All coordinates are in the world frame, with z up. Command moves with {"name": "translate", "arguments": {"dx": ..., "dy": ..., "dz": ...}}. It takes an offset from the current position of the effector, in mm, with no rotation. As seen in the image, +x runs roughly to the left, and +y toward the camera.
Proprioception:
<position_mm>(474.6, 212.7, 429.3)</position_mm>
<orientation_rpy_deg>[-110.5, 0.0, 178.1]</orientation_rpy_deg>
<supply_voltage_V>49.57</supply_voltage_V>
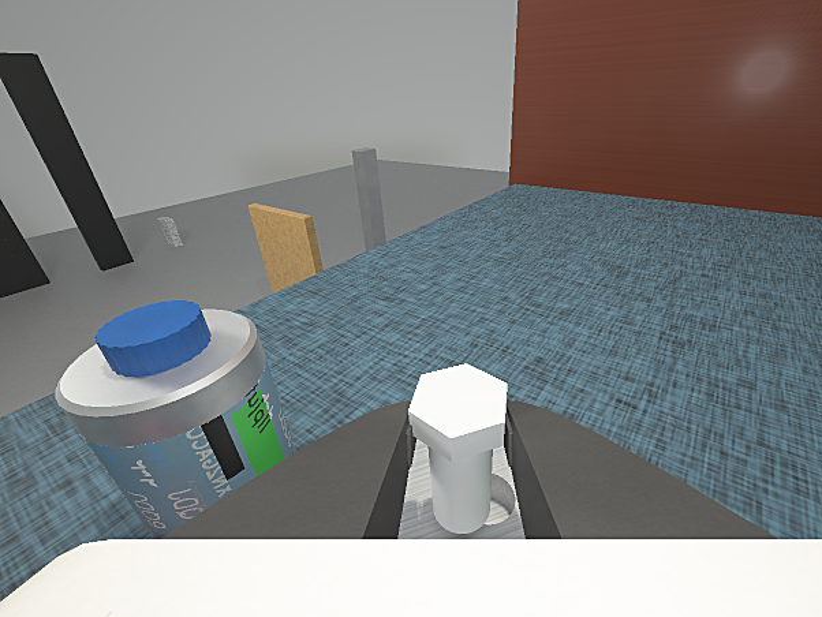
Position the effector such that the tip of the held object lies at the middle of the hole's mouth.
{"name": "translate", "arguments": {"dx": -9.3, "dy": -4.1, "dz": -0.2}}
